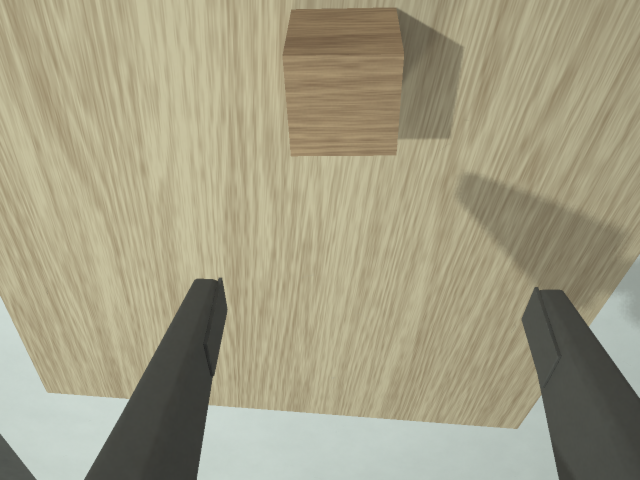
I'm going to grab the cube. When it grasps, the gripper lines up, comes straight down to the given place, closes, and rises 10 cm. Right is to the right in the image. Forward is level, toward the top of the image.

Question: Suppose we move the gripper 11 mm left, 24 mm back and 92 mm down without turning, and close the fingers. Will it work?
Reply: No.

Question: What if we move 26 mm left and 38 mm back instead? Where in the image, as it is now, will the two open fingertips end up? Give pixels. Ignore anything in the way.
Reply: (147, 383) and (393, 392)

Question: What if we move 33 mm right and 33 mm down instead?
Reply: (372, 201) and (626, 209)

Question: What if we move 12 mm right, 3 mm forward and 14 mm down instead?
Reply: (283, 238) and (567, 247)

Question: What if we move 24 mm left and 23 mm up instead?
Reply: (80, 382) and (428, 394)

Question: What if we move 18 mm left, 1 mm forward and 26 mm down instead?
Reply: (171, 211) and (433, 219)

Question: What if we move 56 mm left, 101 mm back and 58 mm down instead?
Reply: (145, 343) and (299, 348)

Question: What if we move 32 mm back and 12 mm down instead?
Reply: (245, 337) and (487, 345)
